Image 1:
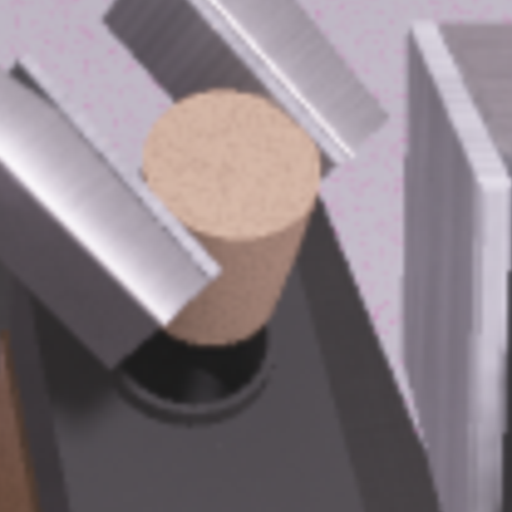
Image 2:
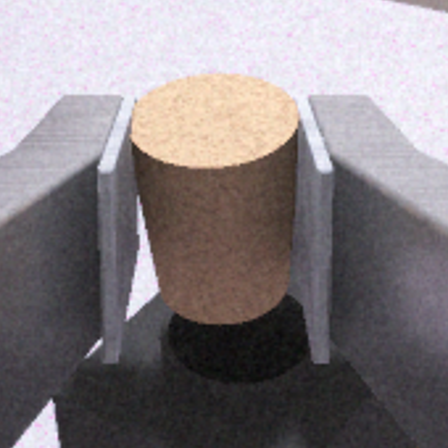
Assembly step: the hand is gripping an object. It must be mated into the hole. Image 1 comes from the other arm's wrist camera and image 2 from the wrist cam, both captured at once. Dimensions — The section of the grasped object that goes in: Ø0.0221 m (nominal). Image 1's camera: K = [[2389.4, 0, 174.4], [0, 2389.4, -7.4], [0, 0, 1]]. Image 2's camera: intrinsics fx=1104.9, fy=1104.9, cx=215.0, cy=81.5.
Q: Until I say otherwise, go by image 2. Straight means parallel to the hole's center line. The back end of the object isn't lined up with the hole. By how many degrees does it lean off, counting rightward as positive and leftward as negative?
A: -1.8°
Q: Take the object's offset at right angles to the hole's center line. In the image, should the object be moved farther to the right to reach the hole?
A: Yes
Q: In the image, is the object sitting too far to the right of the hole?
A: No
